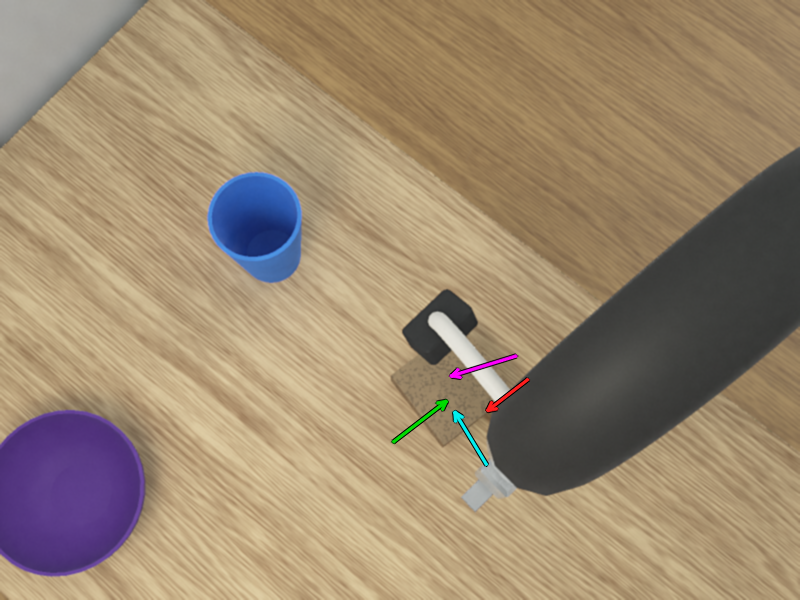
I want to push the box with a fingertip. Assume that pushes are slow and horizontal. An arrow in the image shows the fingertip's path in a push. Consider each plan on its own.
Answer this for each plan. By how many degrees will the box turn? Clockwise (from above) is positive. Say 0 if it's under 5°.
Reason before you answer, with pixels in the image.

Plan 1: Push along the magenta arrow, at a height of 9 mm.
Center of mass: (451, 385)
Path: (515, 356) to (451, 375)
Looking along the push, its line passes 9 mm right of the center of mass.
Pushing on the right turns it counterclockwise.
Answer: -11

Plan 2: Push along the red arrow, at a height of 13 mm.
Center of mass: (451, 385)
Path: (527, 379) to (487, 410)
Looking along the push, its line passes 38 mm left of the center of mass.
Pushing on the left turns it clockwise.
Answer: 25
